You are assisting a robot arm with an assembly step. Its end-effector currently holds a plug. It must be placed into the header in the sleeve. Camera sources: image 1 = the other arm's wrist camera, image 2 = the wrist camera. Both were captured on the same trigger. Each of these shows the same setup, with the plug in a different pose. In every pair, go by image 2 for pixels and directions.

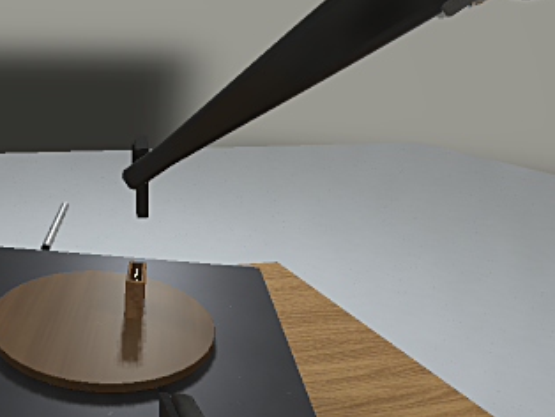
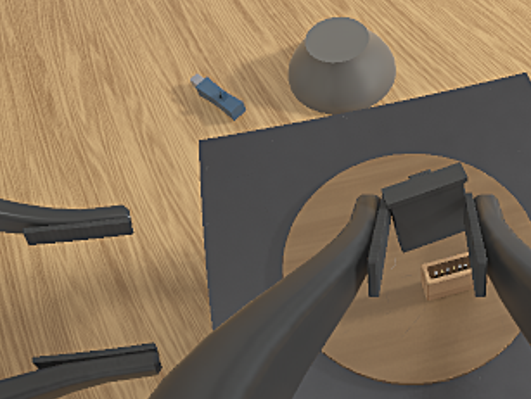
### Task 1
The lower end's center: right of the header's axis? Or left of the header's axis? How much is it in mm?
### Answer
left, 8 mm
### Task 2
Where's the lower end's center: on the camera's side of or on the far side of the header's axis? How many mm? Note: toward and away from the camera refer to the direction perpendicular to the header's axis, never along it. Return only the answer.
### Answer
camera's side, 4 mm
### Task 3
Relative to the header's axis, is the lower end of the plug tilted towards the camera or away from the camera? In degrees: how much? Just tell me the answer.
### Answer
towards, 2 deg
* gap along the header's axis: 31 mm

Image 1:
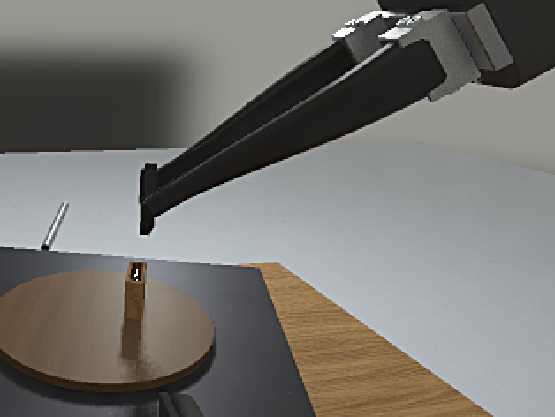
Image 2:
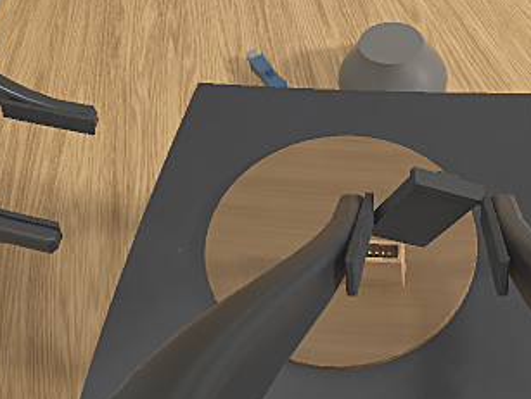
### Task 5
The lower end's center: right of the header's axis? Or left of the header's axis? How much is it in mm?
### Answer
right, 9 mm
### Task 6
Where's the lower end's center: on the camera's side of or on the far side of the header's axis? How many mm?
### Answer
camera's side, 5 mm
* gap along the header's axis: 15 mm

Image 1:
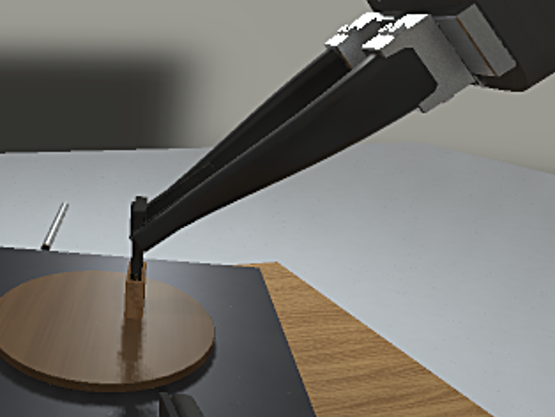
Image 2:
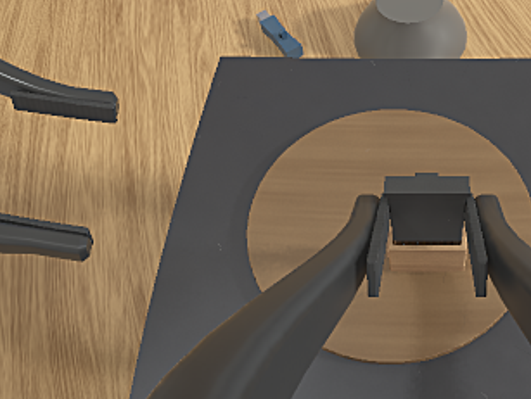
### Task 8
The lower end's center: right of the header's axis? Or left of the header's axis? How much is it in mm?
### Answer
0 mm
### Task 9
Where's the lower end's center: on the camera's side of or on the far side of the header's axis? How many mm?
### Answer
0 mm
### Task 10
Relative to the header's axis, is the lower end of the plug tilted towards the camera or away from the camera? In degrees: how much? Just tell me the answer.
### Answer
0 deg
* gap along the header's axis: 3 mm

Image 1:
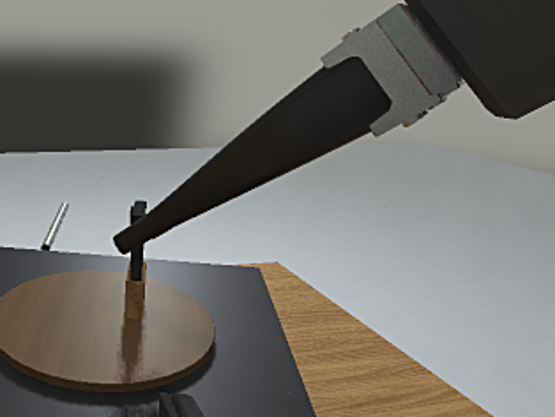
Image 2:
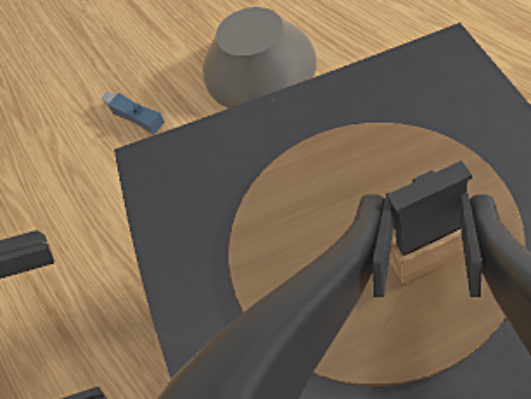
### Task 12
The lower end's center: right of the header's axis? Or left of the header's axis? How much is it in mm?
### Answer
0 mm
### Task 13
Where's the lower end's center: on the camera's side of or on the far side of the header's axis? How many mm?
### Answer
0 mm
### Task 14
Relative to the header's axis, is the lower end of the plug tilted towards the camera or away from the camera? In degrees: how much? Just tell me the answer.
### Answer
0 deg
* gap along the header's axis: 1 mm
